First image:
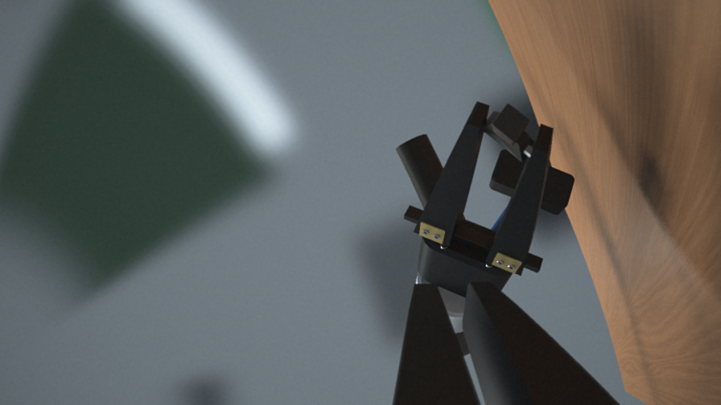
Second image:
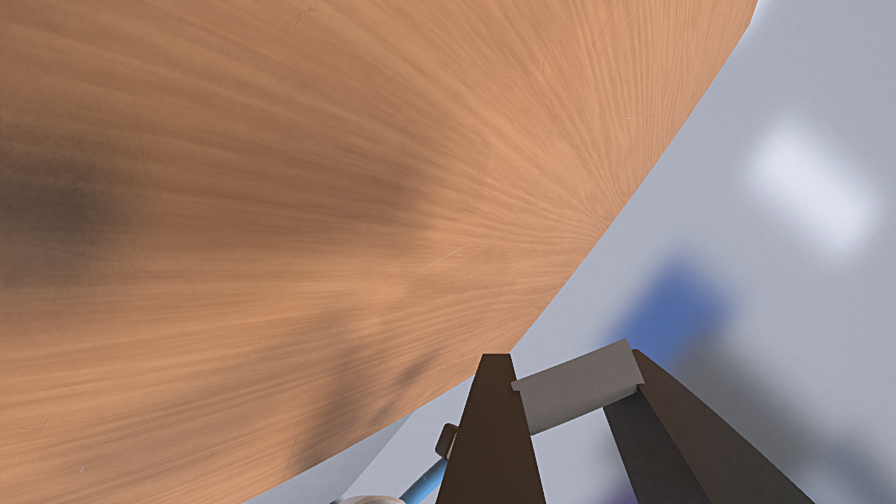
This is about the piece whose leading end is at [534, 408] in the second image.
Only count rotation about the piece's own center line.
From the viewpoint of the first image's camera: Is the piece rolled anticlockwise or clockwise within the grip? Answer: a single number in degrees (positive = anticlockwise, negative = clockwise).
-19
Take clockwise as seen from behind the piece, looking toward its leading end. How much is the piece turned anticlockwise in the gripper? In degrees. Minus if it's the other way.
19
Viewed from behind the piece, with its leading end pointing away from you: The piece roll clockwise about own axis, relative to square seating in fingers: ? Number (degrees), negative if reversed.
-19
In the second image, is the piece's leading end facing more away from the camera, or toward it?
away
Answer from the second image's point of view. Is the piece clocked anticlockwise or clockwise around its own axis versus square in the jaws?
anticlockwise
